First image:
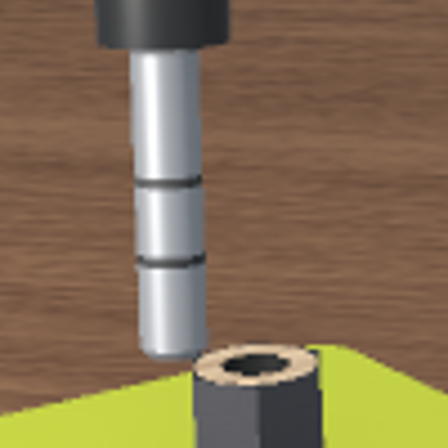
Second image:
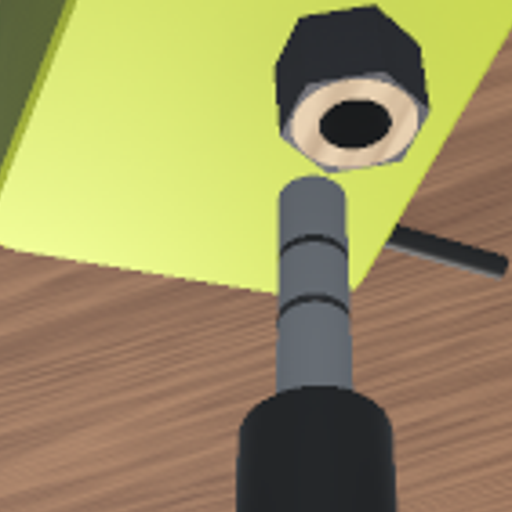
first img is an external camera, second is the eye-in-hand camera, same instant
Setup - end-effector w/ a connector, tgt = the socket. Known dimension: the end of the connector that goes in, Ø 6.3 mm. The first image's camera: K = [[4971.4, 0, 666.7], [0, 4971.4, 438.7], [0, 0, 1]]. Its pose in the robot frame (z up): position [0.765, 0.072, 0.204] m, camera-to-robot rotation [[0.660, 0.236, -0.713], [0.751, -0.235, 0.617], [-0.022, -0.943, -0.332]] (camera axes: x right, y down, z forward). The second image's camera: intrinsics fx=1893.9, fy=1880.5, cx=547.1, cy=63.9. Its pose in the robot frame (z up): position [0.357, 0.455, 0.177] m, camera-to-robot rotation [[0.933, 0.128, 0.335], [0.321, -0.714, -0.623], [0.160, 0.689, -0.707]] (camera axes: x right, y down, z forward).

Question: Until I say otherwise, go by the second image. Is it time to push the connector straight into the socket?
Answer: No. Swing the connector's back end 3° right and 6° away from the camera, pivoting on its tip. Shift the connector 4.7 mm right and 6.6 mm towards the camera. Then push it straight in.
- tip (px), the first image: (174, 356)
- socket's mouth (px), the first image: (255, 364)
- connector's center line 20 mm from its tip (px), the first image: (167, 147)
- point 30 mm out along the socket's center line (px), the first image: (240, 60)
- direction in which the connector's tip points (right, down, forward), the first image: [0.01, 0.98, 0.22]
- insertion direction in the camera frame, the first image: [0.02, 0.94, 0.33]
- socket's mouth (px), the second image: (355, 124)
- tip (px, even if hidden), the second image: (312, 194)
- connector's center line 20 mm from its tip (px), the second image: (314, 348)
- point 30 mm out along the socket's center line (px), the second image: (387, 385)
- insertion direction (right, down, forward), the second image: [-0.16, -0.69, 0.71]
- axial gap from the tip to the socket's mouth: 2.1 mm
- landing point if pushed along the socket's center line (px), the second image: (310, 177)
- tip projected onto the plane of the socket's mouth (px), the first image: (175, 377)
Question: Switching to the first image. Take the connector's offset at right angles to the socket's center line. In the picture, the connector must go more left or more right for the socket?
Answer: More right
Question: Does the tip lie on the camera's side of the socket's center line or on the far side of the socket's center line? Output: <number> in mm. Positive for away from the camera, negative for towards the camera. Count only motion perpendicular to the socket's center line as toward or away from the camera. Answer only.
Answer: -2.6
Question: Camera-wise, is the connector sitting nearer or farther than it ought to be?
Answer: nearer
